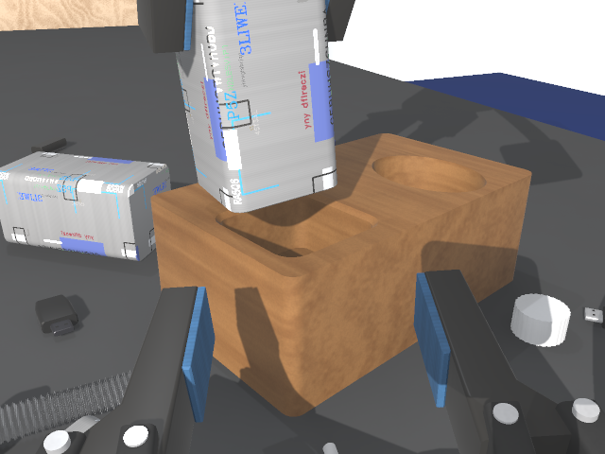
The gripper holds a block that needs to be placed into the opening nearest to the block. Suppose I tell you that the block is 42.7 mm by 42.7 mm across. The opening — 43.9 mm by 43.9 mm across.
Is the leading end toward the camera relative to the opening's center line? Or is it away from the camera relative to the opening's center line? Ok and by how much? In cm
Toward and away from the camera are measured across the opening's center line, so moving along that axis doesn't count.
away, 0.93 cm
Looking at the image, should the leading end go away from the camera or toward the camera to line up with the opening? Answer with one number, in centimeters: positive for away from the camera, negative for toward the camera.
-0.93
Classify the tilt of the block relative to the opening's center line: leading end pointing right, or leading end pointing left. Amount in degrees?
right, 5°
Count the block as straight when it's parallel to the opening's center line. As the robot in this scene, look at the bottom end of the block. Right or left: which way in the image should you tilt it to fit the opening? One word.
left
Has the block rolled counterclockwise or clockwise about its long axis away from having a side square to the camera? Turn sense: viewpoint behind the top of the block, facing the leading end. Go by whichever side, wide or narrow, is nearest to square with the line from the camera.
counterclockwise
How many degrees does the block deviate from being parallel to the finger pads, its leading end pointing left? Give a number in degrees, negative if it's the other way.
-5
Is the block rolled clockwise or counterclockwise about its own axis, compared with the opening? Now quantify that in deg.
clockwise, 14°
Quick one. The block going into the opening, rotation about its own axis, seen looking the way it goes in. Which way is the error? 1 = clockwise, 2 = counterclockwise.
1
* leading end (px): (265, 183)
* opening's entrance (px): (296, 219)
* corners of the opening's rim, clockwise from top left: (214, 217), (301, 189), (379, 221), (290, 258)
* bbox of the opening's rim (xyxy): [214, 189, 379, 258]
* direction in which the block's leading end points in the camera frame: [0.09, 0.90, 0.42]
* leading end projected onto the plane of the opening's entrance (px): (266, 210)
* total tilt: 5°
